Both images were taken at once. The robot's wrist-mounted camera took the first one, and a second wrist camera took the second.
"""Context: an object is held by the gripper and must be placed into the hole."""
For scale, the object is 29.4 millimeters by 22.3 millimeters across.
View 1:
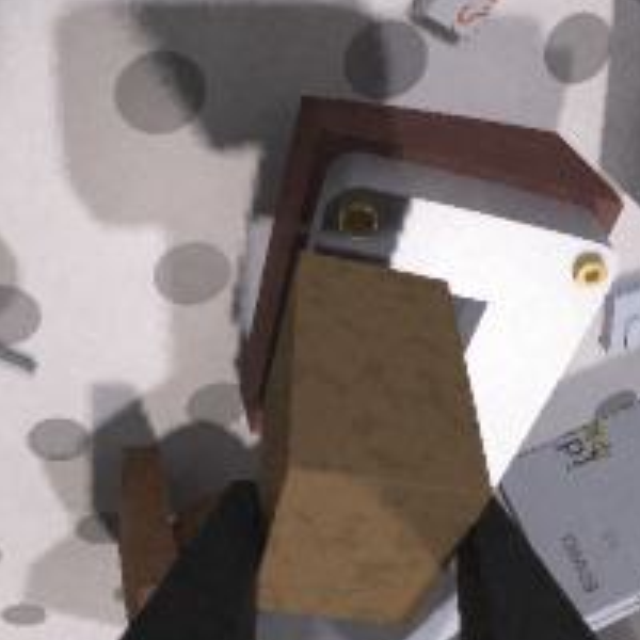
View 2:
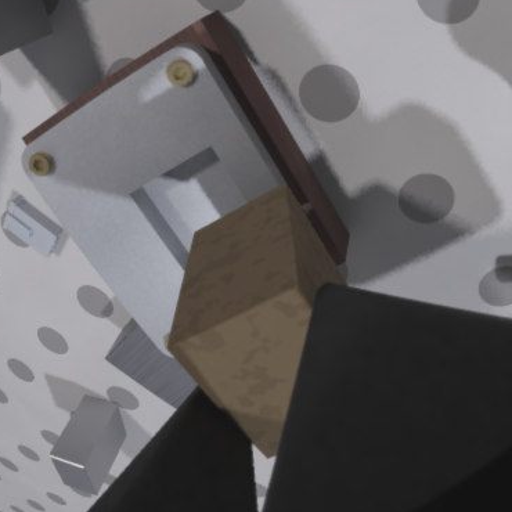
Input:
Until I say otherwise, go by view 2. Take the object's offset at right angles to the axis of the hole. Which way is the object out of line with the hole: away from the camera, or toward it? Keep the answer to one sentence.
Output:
It is out of line away from the camera.
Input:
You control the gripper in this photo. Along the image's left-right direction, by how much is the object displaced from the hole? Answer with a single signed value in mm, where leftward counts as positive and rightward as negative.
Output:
-16.7 mm
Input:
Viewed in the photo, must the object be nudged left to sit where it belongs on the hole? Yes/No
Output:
Yes
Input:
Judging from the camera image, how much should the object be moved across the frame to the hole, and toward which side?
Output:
16.7 mm toward the left
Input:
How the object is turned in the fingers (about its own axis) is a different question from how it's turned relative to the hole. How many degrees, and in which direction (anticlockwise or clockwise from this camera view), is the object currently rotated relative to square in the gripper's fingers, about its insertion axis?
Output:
13.6°, clockwise
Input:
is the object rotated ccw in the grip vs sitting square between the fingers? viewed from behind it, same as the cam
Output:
no
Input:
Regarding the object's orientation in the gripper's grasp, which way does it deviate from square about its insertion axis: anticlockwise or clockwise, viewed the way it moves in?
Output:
Clockwise
